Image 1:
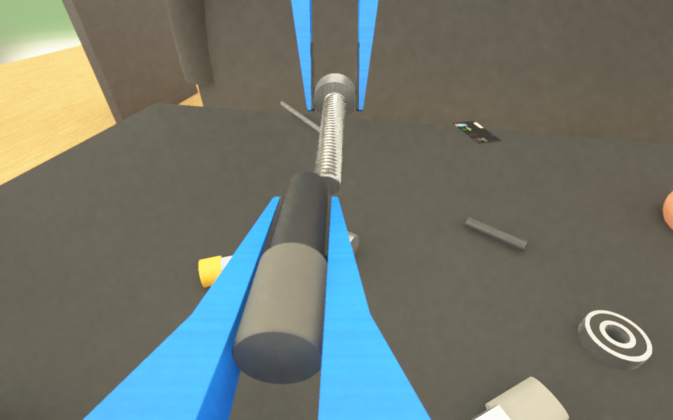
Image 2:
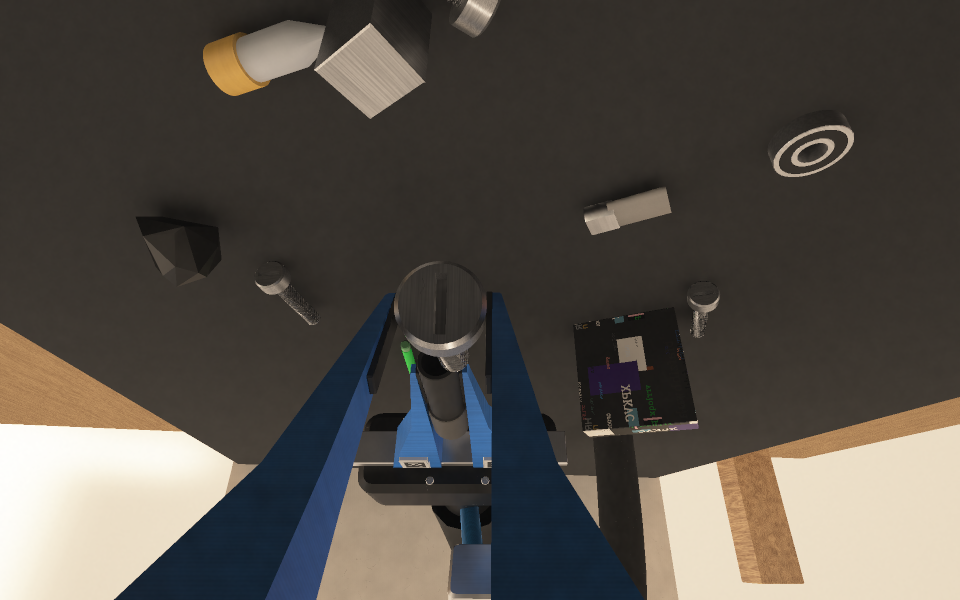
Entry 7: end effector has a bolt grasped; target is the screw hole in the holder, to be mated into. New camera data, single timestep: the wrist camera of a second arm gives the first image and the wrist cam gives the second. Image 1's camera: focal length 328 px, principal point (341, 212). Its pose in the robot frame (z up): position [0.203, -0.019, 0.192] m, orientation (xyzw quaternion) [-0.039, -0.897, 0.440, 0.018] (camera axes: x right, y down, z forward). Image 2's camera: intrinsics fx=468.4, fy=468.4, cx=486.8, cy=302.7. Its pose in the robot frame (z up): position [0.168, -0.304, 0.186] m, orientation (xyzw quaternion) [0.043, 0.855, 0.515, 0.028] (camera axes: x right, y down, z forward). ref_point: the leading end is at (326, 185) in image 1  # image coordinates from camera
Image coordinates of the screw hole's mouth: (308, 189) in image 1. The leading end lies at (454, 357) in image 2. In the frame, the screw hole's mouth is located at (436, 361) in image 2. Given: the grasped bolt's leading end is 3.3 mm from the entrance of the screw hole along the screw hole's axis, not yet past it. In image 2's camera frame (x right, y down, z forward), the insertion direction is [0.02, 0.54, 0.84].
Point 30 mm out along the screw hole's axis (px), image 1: (313, 159)
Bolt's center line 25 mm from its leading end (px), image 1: (330, 147)
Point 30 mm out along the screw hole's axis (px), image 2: (427, 323)
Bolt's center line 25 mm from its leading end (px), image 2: (451, 344)
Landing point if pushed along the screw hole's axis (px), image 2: (455, 361)
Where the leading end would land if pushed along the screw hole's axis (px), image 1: (326, 189)
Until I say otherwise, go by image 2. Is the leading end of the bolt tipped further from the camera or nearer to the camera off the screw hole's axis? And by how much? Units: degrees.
16° further
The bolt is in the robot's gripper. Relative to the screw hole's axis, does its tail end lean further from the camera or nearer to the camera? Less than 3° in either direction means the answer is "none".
Nearer
